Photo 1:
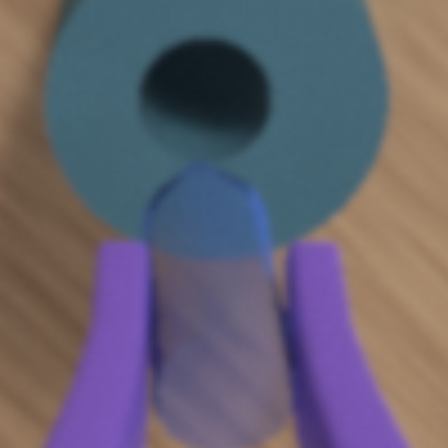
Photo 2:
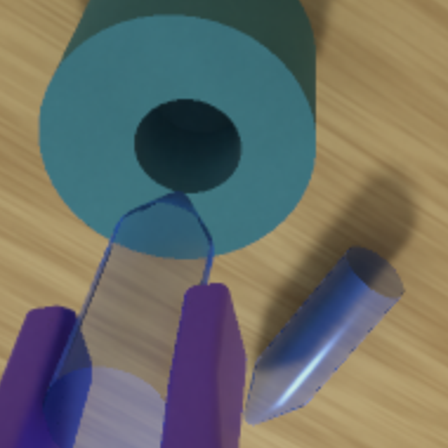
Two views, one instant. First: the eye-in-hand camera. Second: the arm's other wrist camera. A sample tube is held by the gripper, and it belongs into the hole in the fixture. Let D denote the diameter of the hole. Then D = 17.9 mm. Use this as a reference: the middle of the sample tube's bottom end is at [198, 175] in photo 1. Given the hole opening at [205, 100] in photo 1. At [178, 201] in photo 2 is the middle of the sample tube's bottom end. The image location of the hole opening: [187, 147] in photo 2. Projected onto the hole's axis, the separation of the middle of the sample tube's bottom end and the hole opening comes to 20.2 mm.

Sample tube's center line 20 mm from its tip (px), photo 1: [208, 254]
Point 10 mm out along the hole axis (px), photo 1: [206, 129]
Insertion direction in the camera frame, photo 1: [0.00, -0.43, 0.90]
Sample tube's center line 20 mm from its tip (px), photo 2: [153, 276]
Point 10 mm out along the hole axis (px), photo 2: [181, 178]
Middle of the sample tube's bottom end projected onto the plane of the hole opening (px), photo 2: [191, 136]
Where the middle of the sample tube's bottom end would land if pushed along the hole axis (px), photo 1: [197, 113]

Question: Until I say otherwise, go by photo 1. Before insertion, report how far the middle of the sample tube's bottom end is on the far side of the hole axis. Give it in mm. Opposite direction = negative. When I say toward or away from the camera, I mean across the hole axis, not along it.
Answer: 2

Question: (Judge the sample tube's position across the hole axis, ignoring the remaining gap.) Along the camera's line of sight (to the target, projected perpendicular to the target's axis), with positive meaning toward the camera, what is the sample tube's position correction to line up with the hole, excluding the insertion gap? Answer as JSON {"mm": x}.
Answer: {"mm": 2}

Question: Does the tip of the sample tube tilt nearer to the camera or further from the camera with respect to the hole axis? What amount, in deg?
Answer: 3° nearer

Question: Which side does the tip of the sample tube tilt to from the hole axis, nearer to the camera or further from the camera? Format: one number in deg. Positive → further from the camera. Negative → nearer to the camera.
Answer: -3

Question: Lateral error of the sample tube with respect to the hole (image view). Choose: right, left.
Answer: Left

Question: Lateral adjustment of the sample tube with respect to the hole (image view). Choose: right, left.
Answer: Right

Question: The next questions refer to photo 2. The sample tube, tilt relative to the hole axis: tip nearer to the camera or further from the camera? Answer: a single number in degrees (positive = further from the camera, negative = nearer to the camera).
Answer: 1
